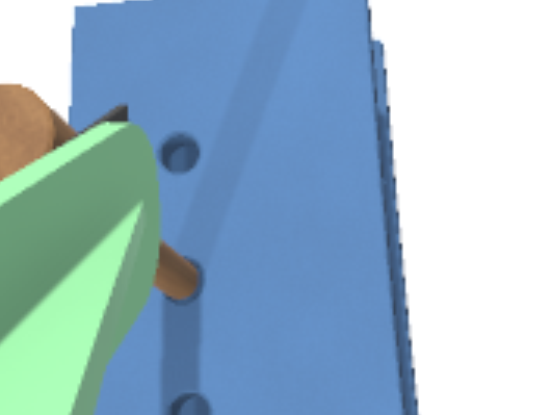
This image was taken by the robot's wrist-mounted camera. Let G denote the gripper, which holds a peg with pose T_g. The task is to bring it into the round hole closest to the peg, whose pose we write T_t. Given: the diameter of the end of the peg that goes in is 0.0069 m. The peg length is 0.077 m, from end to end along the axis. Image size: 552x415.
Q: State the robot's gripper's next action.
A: It's lined up and straight, so push it straight in.
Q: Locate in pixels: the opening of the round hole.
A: [182, 280]
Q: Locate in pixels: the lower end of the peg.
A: [179, 279]
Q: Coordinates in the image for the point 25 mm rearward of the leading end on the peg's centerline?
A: [135, 246]
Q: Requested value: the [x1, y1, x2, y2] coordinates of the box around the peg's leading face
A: [160, 260, 198, 299]
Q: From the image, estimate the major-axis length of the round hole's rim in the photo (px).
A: 42
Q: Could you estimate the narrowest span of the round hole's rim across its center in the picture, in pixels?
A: 40
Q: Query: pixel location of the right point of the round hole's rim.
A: [202, 281]
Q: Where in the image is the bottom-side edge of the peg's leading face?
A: [177, 299]
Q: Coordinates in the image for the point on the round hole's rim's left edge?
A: [162, 279]
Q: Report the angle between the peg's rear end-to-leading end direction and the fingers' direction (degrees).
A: 33
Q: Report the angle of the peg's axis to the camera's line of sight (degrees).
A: 20
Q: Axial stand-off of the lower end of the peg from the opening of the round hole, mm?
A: 2 mm
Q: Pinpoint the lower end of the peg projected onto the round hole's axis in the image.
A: [179, 278]
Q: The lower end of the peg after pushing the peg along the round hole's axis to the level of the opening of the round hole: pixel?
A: [182, 281]
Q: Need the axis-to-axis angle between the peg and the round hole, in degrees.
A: 0
